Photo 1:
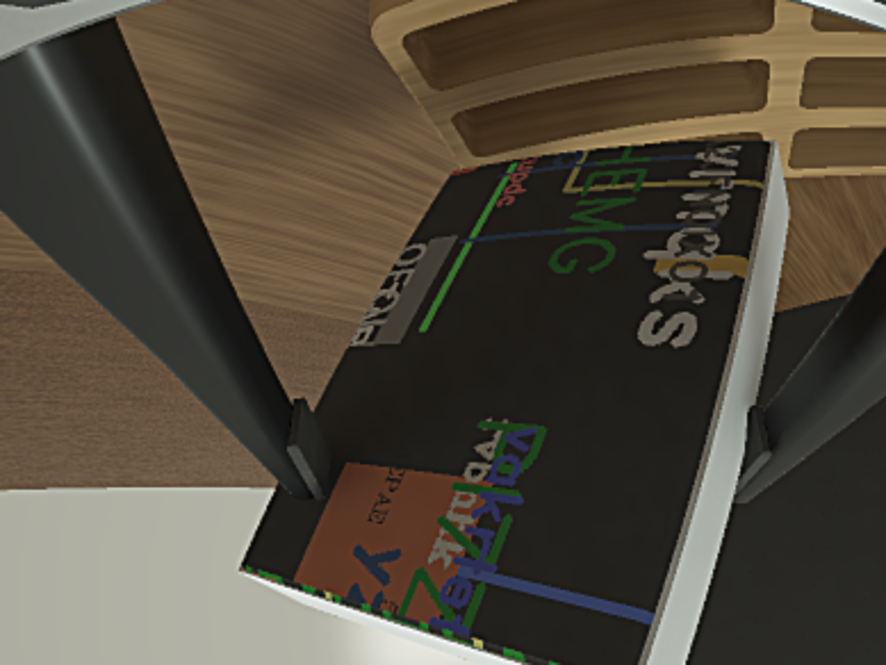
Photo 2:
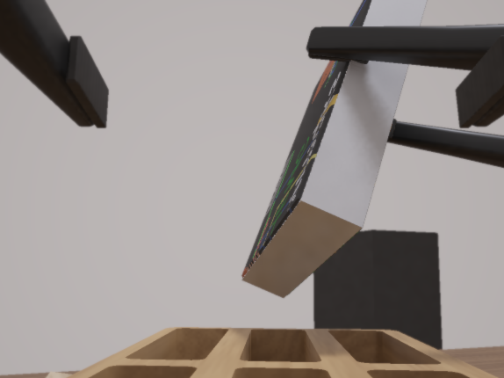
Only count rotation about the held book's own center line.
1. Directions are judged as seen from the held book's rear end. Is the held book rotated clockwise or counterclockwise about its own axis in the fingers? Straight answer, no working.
Counterclockwise

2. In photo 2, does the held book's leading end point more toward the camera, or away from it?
Toward
